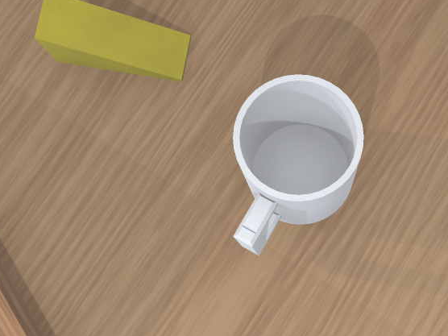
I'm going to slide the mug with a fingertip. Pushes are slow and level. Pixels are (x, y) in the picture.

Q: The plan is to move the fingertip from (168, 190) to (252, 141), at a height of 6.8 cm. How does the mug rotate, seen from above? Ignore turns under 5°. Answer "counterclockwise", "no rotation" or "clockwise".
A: clockwise
